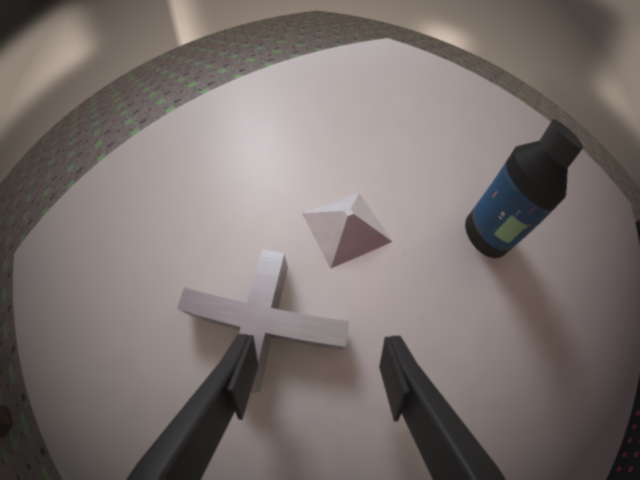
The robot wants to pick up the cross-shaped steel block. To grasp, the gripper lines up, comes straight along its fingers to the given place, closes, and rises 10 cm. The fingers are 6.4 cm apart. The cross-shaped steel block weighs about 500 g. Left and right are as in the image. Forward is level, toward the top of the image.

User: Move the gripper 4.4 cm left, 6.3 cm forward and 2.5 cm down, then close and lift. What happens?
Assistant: It's held firmly, and lifts cleanly.

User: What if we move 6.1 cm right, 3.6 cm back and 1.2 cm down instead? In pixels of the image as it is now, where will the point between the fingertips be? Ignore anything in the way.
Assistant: (427, 408)

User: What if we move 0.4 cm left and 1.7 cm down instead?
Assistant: (311, 356)
